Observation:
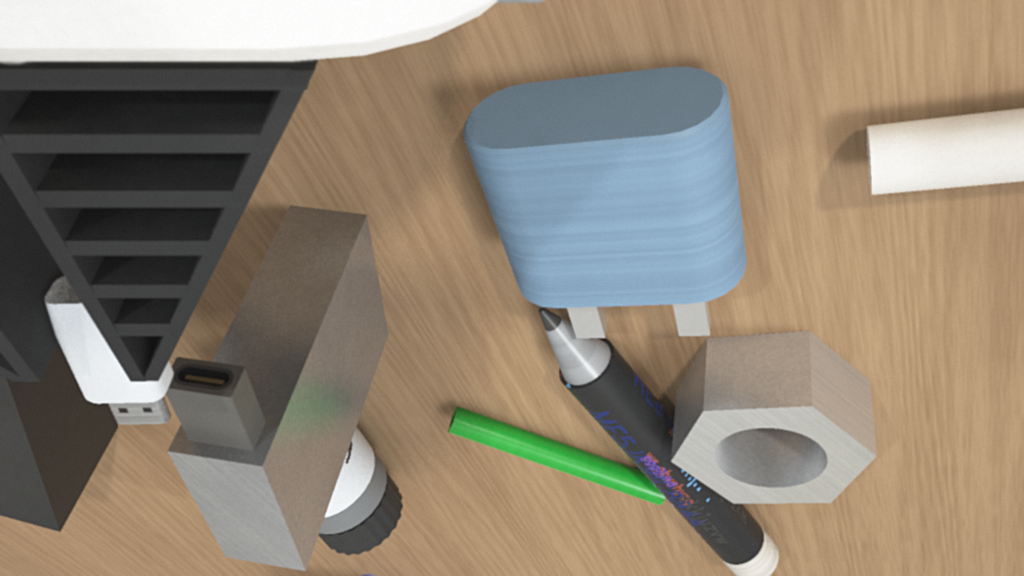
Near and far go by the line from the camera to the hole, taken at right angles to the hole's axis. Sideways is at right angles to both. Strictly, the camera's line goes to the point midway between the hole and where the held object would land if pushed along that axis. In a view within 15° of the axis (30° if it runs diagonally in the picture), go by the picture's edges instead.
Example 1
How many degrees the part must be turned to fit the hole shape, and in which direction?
11° clockwise

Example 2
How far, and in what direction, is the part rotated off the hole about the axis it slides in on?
11 degrees counterclockwise

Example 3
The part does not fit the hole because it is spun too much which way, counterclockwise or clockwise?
counterclockwise

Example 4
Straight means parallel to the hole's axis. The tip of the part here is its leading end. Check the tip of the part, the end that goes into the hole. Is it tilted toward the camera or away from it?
Toward the camera

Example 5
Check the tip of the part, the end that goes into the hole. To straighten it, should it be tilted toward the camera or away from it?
Away from it

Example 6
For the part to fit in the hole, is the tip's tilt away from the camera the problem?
No

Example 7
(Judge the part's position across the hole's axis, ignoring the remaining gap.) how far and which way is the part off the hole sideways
10.6 mm left

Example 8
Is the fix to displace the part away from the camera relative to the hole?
Yes

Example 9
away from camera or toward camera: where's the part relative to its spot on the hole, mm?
toward camera, 6.4 mm

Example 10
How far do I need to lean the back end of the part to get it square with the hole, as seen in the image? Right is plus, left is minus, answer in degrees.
-4°

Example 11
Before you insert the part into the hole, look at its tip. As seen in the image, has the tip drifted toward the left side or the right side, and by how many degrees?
The left side, 4 degrees

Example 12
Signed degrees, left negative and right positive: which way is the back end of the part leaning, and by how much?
+4°
